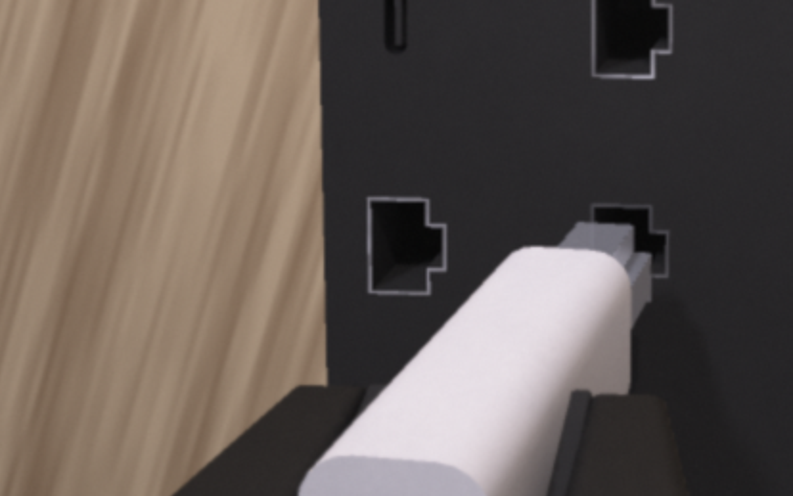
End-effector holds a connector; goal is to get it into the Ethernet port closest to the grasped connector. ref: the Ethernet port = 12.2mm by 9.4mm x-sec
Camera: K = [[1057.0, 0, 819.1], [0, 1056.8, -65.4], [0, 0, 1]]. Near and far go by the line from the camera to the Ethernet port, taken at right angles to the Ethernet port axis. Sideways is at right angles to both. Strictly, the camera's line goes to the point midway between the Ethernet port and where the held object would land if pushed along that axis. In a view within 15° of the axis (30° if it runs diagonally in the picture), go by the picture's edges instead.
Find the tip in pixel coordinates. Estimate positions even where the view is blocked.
[605, 270]
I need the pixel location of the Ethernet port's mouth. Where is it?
[621, 252]
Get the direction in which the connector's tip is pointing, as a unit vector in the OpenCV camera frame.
[0.08, -0.10, 0.99]
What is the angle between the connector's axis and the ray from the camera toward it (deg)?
28 degrees
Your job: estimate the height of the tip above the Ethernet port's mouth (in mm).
9.3 mm
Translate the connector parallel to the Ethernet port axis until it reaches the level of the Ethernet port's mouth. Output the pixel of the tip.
[620, 239]
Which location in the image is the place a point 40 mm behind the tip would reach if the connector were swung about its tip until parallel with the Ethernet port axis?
[507, 477]
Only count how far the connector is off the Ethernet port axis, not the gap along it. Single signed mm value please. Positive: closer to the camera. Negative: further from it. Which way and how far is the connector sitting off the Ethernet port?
1.6
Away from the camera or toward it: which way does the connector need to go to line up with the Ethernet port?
away
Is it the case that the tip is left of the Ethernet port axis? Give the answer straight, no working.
Yes
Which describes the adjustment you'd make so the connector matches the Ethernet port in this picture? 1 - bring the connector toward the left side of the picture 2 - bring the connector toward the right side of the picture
2
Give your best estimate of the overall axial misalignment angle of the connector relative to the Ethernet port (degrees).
5 degrees
